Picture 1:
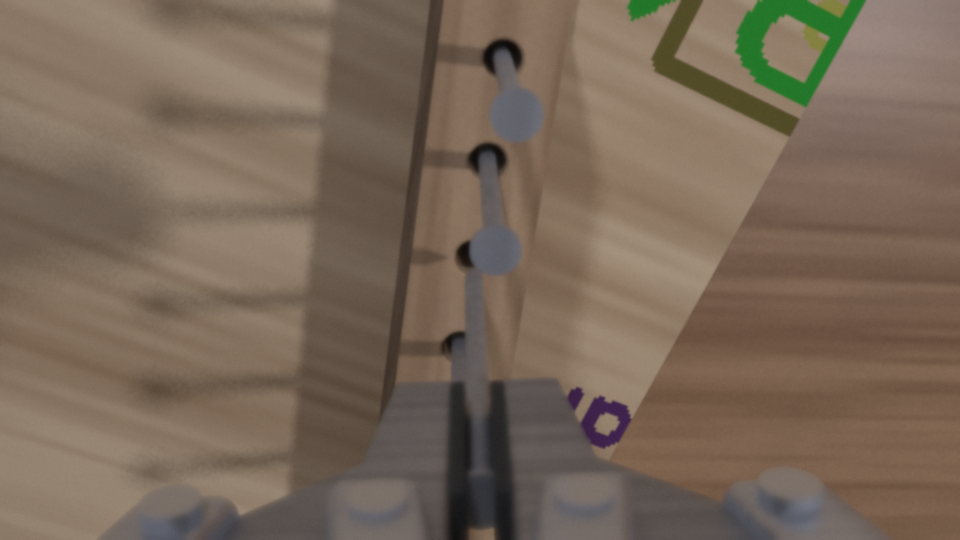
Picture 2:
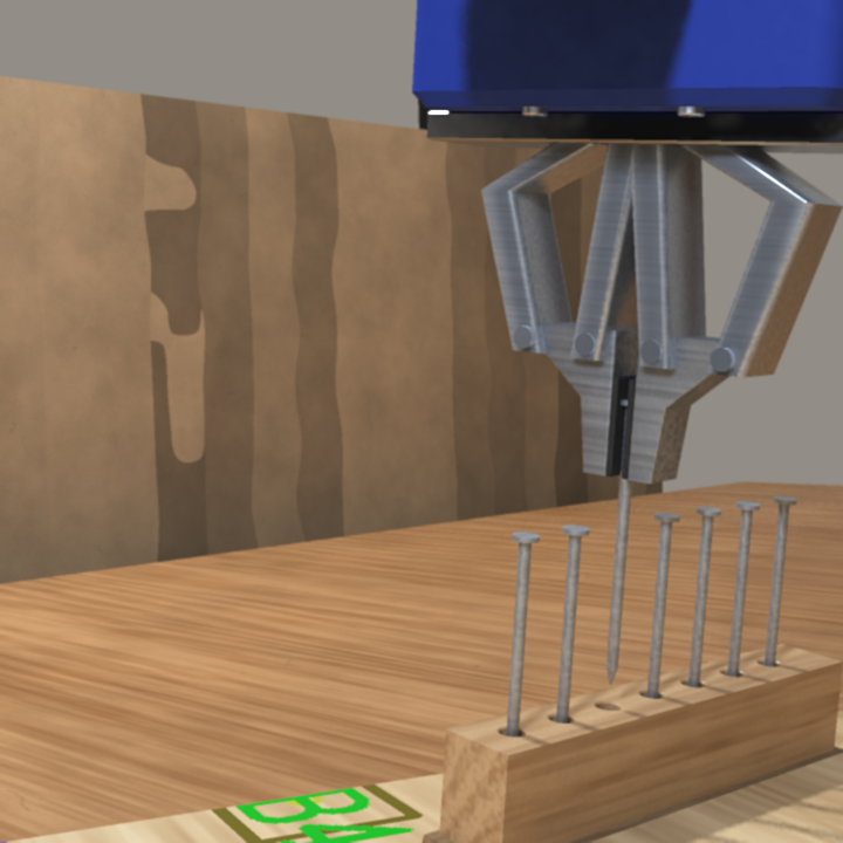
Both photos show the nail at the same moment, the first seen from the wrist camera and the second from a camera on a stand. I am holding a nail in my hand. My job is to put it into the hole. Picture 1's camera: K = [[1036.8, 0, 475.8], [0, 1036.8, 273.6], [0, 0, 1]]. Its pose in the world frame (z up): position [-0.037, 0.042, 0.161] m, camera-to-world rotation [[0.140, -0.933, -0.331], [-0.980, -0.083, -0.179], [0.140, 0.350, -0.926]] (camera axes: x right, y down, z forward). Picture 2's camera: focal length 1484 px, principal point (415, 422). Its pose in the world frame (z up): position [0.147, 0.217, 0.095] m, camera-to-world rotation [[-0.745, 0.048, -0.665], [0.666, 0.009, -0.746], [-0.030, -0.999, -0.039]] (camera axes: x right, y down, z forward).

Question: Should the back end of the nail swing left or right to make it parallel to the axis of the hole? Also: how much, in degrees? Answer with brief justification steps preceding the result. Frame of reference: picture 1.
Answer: Tip at (473, 269)
50 mm back along its center line: (479, 448)
If it were straight, that would be at (478, 447)
The difference has a component of 0.5 px right
At about 10.75 px/mm, that's 0.5 / 10.75 = 0.0 mm
Its back end leans asin(0.0 / 50) = 0° that way
Answer: 0°
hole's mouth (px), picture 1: (473, 258)
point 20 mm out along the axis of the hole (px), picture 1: (474, 310)
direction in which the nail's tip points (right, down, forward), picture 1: [-0.01, -0.34, 0.94]
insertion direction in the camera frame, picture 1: [-0.01, -0.34, 0.94]
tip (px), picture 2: (610, 684)
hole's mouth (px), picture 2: (608, 706)
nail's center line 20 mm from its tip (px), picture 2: (617, 590)
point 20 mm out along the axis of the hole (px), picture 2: (616, 611)
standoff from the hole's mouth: 4.5 mm
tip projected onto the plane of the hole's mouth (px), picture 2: (608, 705)
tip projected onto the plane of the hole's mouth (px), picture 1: (473, 258)
